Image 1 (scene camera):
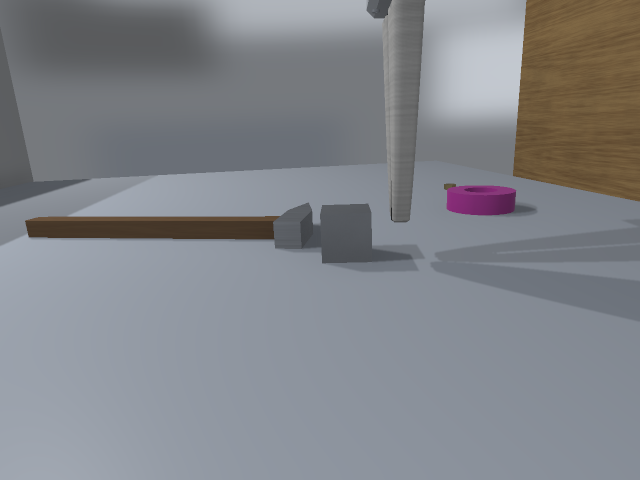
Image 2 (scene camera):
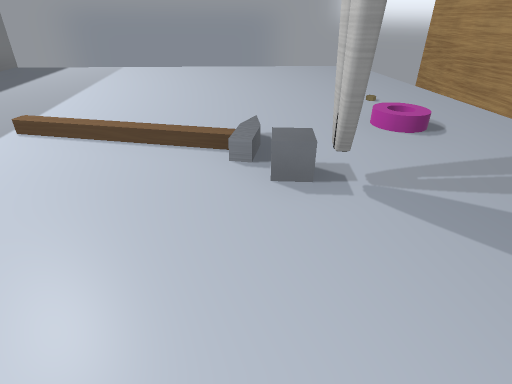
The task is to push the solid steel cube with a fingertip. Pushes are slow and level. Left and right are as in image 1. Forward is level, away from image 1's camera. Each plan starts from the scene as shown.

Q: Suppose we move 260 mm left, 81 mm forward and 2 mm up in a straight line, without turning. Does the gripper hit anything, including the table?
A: Yes.

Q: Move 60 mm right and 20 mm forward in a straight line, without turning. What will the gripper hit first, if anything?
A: Nothing

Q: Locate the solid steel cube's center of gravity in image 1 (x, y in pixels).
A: (346, 232)

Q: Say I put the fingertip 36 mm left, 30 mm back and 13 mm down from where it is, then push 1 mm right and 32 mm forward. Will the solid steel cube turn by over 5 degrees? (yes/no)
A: no

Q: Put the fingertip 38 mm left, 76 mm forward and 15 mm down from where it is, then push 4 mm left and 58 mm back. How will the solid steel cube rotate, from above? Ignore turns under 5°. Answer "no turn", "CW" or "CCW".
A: CCW

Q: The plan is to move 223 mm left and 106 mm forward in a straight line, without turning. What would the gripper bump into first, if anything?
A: The solid steel cube

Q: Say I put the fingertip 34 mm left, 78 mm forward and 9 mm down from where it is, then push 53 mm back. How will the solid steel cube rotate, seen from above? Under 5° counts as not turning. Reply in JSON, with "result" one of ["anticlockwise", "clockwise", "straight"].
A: {"result": "straight"}

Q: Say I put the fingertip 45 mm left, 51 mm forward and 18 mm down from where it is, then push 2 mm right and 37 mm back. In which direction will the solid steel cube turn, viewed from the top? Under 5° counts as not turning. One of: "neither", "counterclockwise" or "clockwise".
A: counterclockwise

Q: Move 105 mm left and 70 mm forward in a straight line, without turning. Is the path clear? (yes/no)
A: no
